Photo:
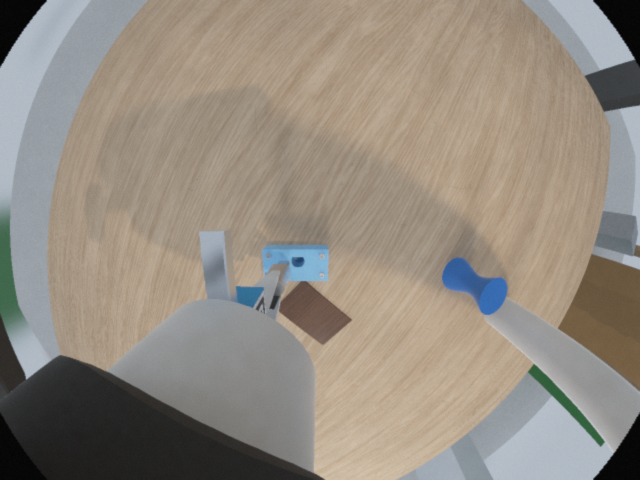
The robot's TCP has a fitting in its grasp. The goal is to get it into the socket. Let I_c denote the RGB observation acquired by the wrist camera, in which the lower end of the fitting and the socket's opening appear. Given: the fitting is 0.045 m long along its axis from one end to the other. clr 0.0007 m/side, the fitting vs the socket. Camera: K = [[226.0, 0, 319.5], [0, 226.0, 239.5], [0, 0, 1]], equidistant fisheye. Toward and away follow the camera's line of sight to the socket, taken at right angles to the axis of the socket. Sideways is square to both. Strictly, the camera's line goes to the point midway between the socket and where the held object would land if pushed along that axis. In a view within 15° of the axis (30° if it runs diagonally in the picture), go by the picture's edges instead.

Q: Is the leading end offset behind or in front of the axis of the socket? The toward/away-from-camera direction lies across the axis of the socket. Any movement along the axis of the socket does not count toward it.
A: behind
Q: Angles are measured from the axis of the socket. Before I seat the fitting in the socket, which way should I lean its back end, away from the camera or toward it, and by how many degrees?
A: Toward the camera, by 6 degrees.
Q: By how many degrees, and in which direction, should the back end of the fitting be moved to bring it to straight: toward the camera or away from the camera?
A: 6°, toward the camera
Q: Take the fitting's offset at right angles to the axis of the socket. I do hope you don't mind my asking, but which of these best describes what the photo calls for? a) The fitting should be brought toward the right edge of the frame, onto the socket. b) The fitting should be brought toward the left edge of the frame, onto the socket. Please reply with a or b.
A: a
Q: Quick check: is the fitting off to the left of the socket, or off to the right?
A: It's off to the left.
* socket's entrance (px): (297, 261)
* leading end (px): (284, 263)
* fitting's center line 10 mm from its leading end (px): (281, 268)
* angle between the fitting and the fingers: 6°
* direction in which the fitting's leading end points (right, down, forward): [0.04, -0.27, 0.96]
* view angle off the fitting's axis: 24°
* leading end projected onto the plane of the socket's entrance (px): (285, 261)
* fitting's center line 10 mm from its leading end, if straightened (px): (282, 266)
